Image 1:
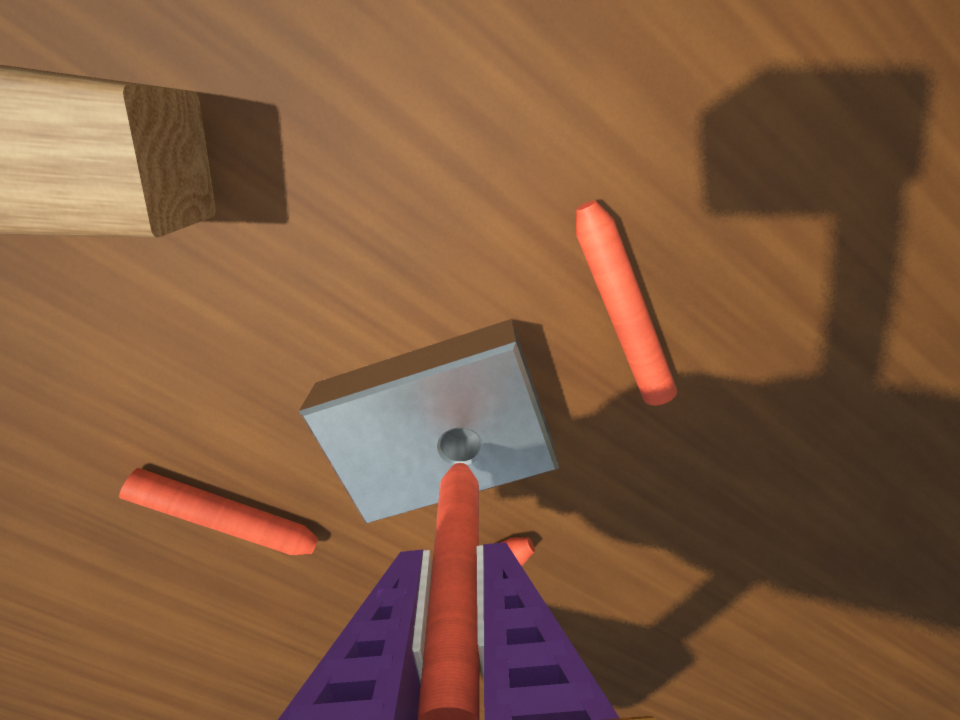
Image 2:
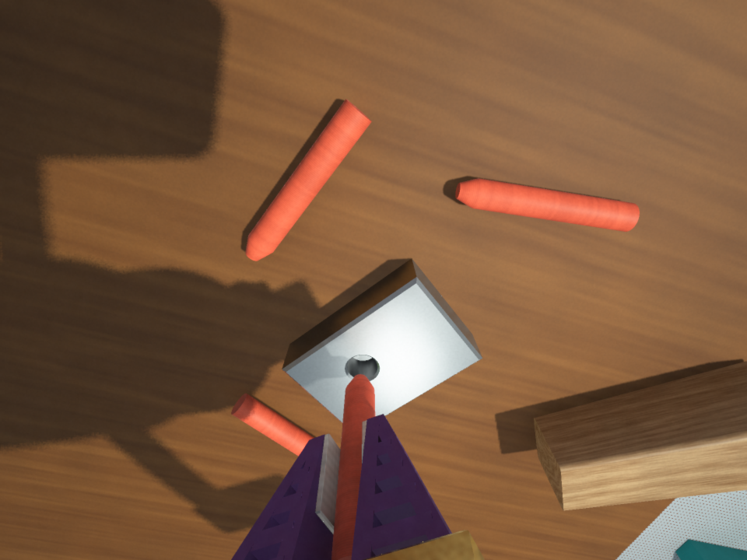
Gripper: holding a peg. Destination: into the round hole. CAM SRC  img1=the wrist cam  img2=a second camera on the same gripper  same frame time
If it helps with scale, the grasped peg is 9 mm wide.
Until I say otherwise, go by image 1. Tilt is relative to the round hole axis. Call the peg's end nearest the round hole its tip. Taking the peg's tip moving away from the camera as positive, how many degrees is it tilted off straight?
-2°
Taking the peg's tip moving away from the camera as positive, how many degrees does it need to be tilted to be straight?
2°
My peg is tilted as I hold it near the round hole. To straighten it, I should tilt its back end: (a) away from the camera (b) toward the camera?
b
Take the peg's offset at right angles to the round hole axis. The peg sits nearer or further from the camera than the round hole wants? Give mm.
Further, 1.5 mm.
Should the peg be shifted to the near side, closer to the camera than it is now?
Yes
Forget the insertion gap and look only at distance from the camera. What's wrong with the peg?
Too far from the camera.
